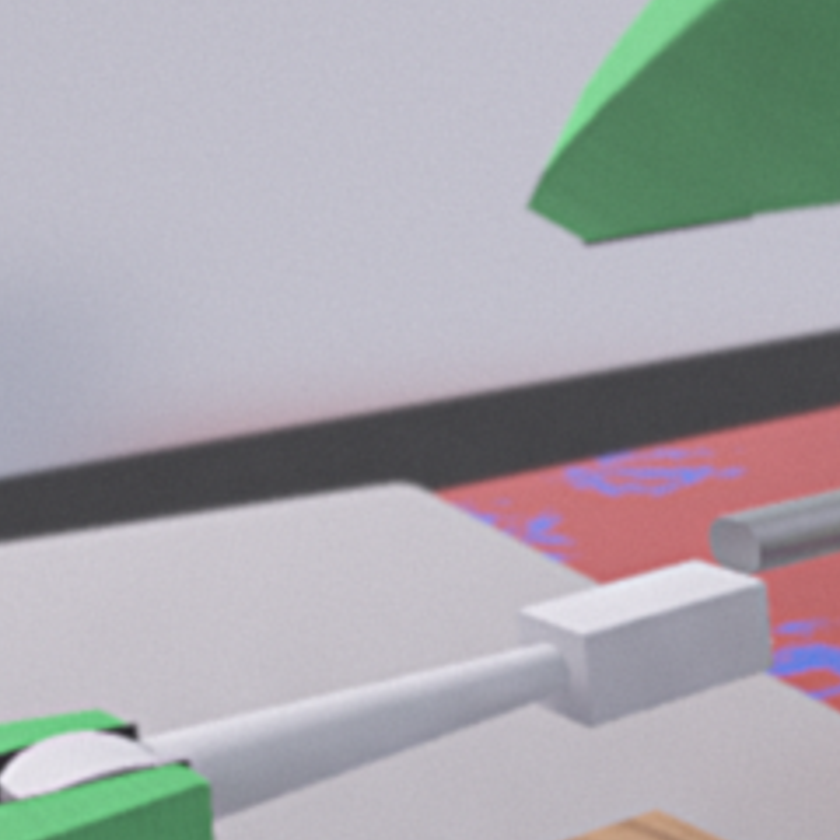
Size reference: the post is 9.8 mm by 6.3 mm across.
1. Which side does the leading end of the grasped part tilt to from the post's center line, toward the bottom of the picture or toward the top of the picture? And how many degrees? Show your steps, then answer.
Leading end at (733, 613)
50 mm back along its center line: (347, 730)
If it were straight, that would be at (345, 716)
The difference has a component of 14.4 px toward the bottom of the picture
At about 9.93 px/mm, that's 14.4 / 9.93 = 1.5 mm
Its tail end leans asin(1.5 / 50) = 2° that way, so its leading end points toward the top of the picture
Final answer: Up, 2 degrees

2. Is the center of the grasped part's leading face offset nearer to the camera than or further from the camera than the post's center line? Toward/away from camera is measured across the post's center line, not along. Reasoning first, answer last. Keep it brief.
Leading end at (733, 613), post at (733, 546)
Gap along the axis ≈ 0.3 mm
Pushed straight on, it lands at (735, 613)
Its miss has a component of 14.8 px further from the camera
Scale that way ≈ 4.92 px/mm
Offset = 14.8 / 4.92 = 3.0 mm
Final answer: Further

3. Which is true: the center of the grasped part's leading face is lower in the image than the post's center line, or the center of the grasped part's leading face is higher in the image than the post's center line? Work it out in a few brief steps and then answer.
Leading end at (733, 613), post at (733, 546)
Gap along the axis ≈ 0.3 mm
Pushed straight on, it lands at (735, 613)
Its miss has a component of 65.5 px toward the bottom of the picture
Scale that way ≈ 8.69 px/mm
Offset = 65.5 / 8.69 = 7.5 mm
Final answer: Lower

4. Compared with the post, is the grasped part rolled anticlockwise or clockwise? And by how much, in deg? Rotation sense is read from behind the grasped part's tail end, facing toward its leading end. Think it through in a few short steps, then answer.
Across its leading end, its midline runs from (729, 569) to (737, 657)
Matched to the post, that would run from (729, 569) to (737, 657)
So it's rolled about 0°
Final answer: 0 degrees
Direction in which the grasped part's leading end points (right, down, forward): [0.82, -0.15, 0.55]
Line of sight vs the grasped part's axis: 56 degrees
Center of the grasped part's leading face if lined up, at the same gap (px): (731, 546)
